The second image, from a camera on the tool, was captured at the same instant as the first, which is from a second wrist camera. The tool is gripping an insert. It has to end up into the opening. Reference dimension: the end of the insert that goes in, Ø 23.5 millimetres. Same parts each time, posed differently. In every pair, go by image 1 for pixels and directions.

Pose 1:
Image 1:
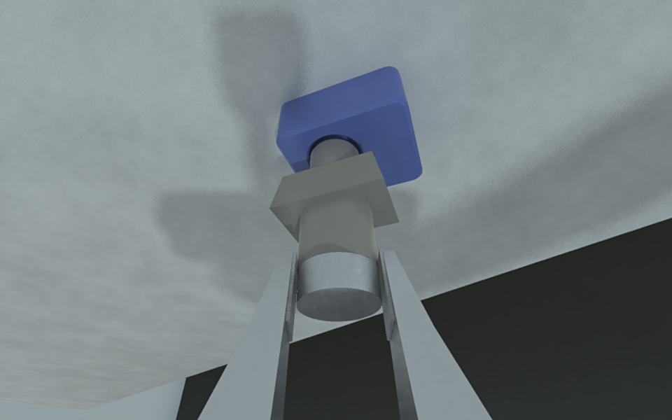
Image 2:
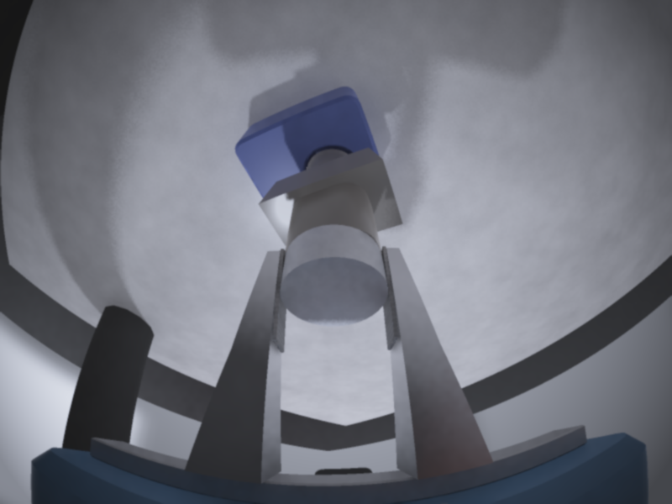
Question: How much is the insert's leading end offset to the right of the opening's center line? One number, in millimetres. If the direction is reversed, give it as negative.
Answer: 0.0

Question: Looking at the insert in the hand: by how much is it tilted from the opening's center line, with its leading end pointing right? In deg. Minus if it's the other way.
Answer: -0.2

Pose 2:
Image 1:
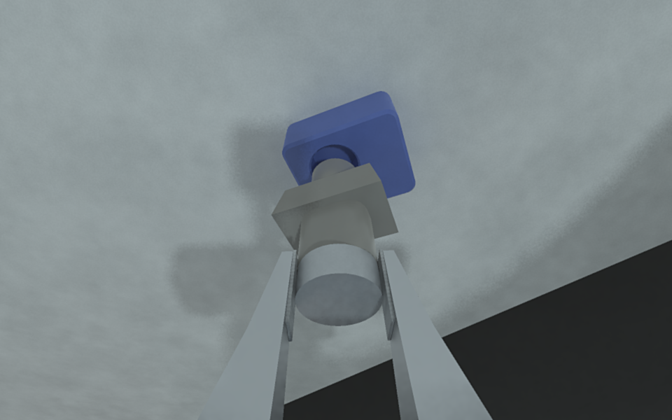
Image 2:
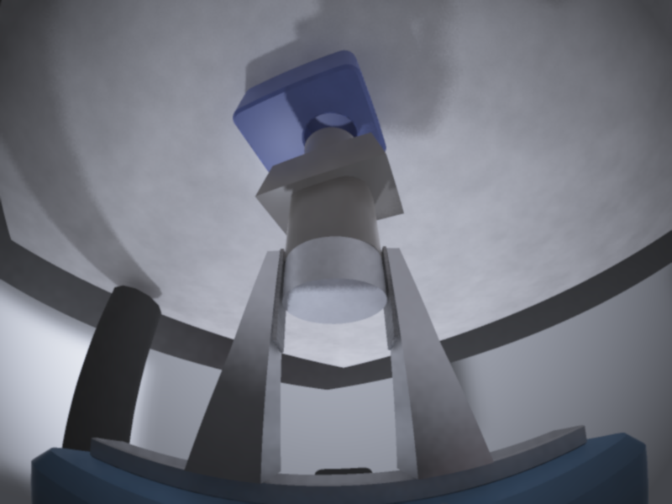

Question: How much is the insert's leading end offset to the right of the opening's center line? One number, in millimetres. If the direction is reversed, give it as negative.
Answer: 0.0

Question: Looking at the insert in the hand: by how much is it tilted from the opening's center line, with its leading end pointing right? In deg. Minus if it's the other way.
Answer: 0.0

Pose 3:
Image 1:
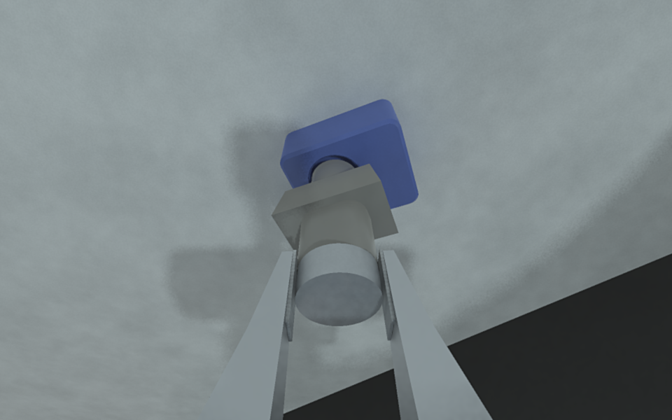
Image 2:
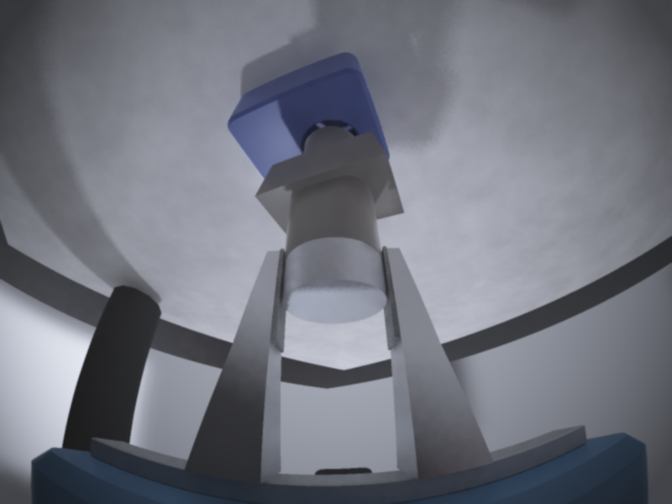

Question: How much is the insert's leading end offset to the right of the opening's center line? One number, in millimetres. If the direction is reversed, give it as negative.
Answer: +0.1

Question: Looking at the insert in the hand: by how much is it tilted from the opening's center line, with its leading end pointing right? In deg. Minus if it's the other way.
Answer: 0.0
